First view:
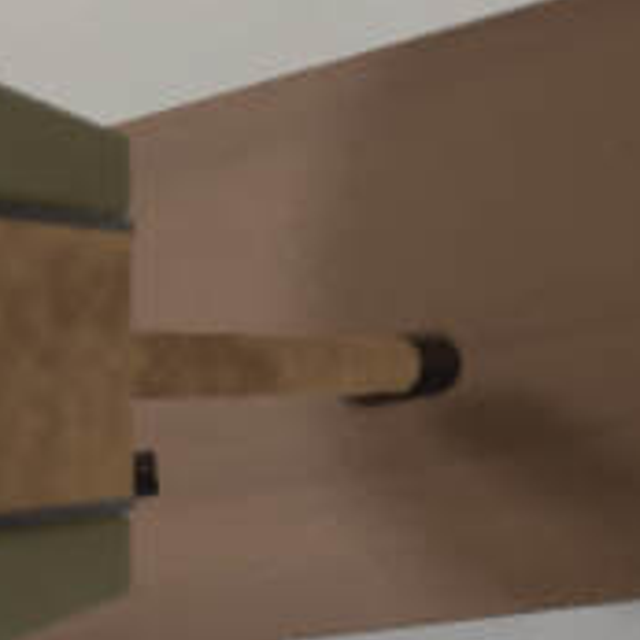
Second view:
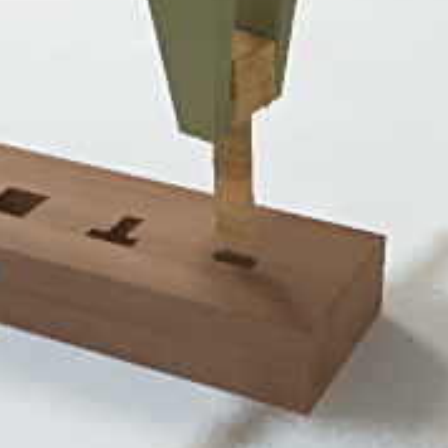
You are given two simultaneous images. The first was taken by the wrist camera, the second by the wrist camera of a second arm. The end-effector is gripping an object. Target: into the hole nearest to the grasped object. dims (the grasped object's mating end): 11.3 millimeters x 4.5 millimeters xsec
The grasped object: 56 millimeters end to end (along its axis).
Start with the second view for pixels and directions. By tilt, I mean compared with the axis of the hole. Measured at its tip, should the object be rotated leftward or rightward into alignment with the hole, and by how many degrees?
Leftward, 2°
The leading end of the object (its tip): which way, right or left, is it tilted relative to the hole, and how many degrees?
Right, 2°
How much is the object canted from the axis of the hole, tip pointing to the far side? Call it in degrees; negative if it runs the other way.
4
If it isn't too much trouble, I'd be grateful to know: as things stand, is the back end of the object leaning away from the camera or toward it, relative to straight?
Toward
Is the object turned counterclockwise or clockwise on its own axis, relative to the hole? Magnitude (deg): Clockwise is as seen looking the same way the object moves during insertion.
Clockwise, 10 degrees
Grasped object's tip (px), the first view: (360, 365)
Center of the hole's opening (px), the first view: (399, 371)
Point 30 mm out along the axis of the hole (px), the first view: (185, 339)
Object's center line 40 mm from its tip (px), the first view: (24, 365)
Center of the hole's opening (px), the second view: (235, 258)
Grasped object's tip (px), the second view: (235, 237)
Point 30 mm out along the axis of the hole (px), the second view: (236, 155)
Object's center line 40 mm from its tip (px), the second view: (230, 101)
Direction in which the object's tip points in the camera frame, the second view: [0.00, 0.89, 0.46]
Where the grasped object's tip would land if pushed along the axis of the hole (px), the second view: (235, 258)
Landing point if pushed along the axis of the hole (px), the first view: (398, 371)
